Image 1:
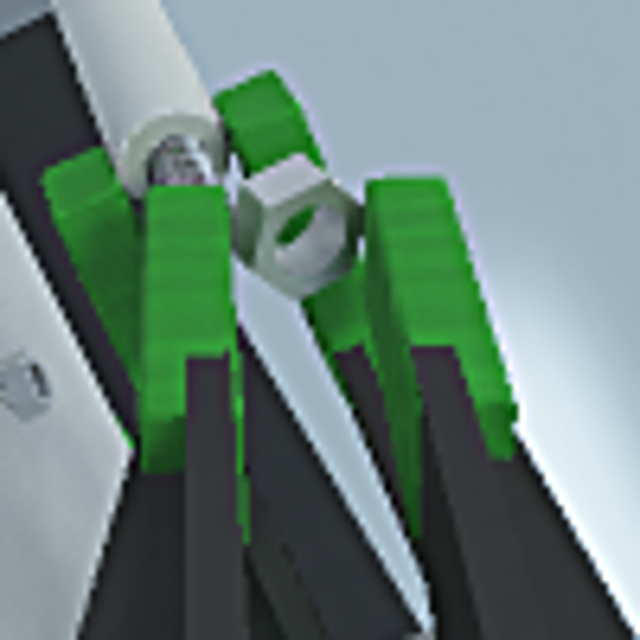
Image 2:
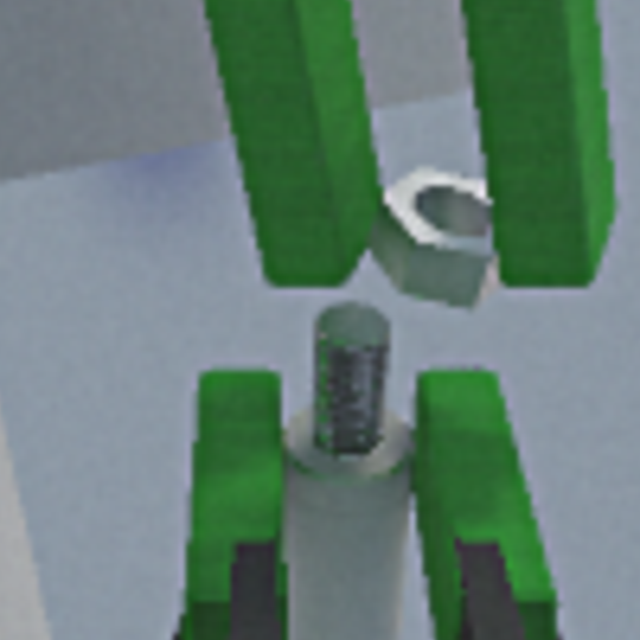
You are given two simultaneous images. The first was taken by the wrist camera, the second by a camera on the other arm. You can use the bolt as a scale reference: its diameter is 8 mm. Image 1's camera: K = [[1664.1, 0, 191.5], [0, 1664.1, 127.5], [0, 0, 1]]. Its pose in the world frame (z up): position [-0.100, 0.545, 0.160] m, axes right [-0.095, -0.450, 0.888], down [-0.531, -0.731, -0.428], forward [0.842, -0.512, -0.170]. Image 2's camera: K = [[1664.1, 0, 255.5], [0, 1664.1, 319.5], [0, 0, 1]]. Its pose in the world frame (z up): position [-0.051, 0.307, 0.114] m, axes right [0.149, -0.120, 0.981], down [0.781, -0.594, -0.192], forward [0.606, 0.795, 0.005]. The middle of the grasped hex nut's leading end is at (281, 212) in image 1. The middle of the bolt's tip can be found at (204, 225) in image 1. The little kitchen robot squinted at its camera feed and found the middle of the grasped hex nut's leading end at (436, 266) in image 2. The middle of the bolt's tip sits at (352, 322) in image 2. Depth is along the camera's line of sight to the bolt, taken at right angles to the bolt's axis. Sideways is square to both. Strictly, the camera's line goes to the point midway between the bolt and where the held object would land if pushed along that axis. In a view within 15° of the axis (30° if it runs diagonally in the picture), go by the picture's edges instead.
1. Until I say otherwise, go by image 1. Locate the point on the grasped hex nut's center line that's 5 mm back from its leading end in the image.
(303, 233)

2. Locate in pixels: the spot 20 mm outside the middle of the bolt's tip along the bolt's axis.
(249, 325)

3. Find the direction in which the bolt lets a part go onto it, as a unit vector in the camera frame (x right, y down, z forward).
[-0.22, -0.46, 0.86]

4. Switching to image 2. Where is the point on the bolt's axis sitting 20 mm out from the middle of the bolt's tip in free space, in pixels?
(359, 153)

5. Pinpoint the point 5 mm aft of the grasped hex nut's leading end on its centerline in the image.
(449, 226)

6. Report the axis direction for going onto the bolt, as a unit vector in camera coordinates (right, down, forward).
[0.00, 0.80, 0.60]

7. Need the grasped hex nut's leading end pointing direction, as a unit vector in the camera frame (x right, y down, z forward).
[-0.20, 0.76, 0.61]

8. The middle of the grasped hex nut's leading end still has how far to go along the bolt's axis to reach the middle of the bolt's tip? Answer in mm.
6 mm

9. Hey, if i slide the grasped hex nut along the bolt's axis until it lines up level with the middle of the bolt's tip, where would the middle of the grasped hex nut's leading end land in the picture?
(432, 314)

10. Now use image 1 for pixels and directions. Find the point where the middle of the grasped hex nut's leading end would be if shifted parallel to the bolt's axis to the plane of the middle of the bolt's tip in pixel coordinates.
(267, 185)

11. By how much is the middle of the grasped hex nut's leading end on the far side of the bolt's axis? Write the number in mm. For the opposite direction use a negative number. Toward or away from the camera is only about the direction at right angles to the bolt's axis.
-1

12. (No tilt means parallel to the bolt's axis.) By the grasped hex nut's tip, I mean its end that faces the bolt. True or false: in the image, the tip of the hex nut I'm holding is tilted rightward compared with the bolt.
False
